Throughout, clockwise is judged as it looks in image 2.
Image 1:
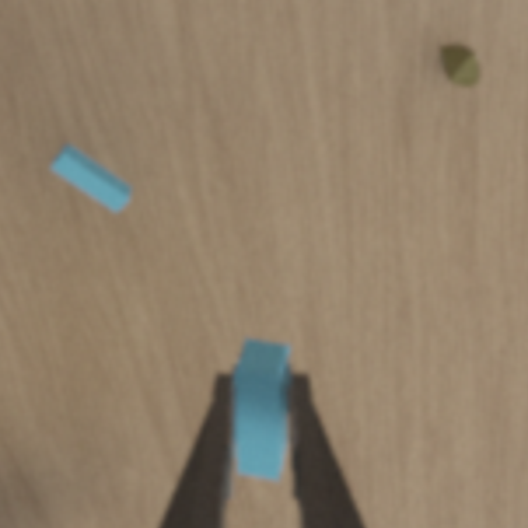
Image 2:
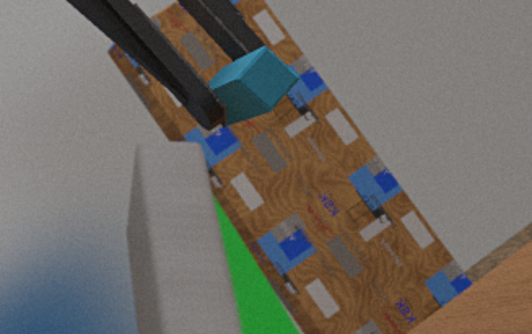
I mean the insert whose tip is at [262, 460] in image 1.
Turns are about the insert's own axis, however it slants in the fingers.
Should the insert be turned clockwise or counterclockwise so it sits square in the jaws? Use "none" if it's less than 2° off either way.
Clockwise
